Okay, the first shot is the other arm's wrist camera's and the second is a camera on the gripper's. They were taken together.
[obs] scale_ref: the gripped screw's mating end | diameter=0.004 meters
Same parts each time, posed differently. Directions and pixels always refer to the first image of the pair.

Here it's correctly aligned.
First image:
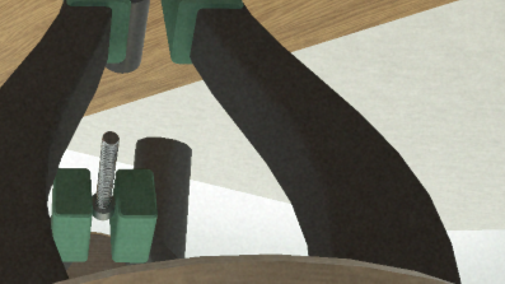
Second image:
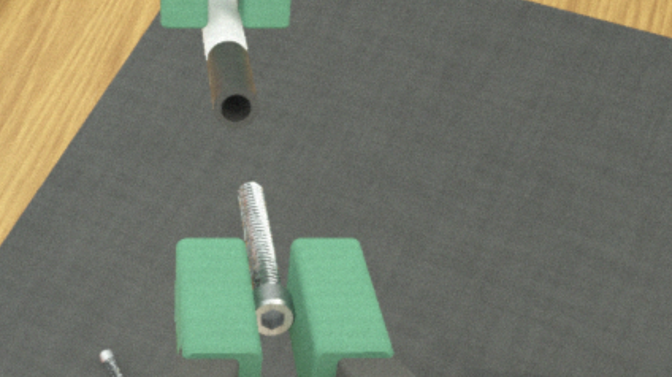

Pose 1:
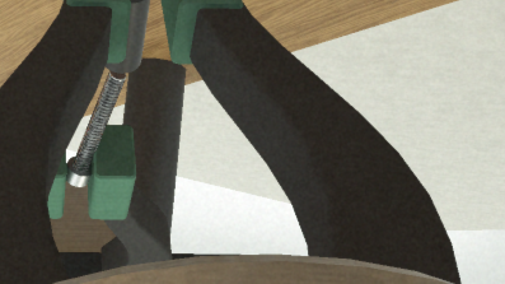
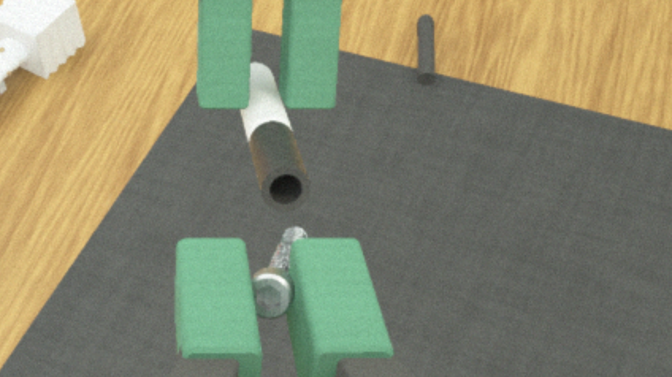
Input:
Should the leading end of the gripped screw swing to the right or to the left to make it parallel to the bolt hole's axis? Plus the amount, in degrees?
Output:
Left, 12 degrees

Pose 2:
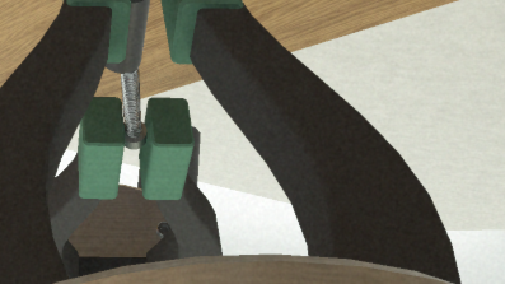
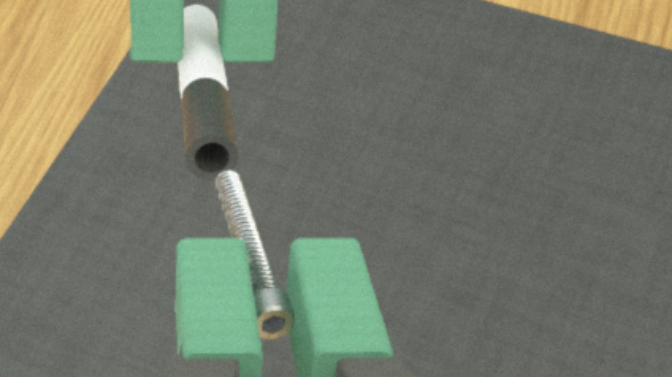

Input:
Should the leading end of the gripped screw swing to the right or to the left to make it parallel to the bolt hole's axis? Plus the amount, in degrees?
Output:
Right, 6 degrees

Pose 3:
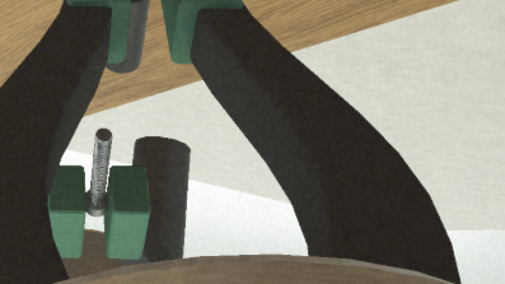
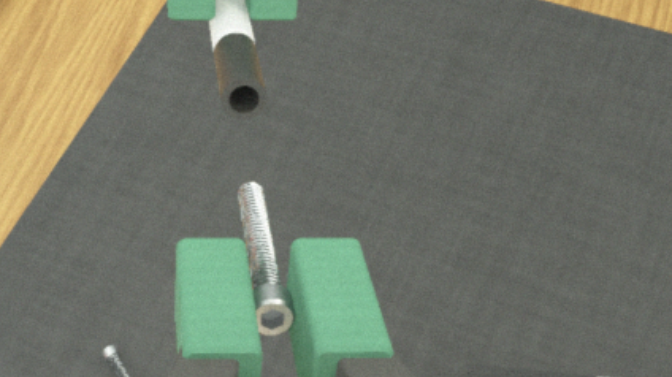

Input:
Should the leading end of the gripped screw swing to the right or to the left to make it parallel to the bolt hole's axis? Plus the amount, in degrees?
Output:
0 degrees

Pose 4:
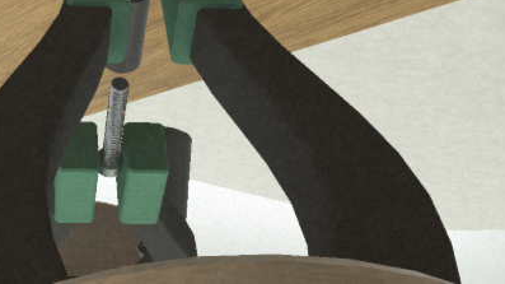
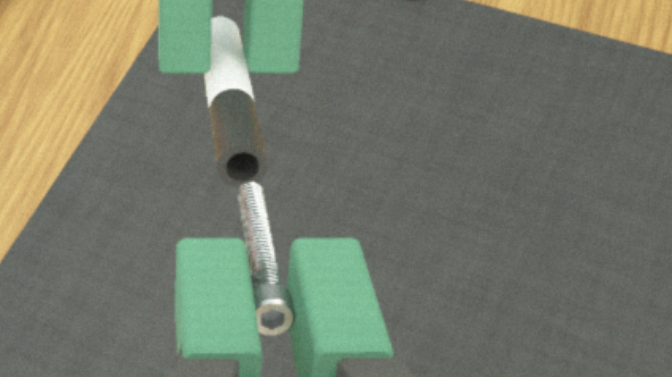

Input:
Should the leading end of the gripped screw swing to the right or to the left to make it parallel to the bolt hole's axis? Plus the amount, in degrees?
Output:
0 degrees

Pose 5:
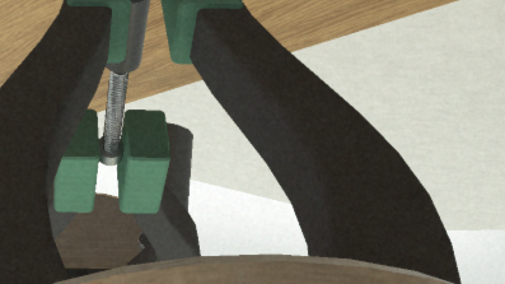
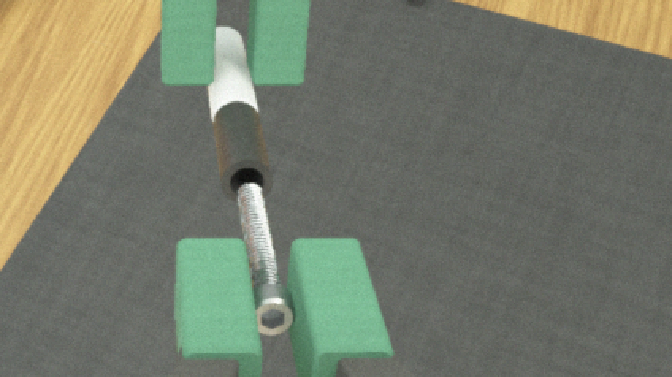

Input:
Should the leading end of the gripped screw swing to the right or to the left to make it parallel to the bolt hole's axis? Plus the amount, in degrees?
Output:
0 degrees
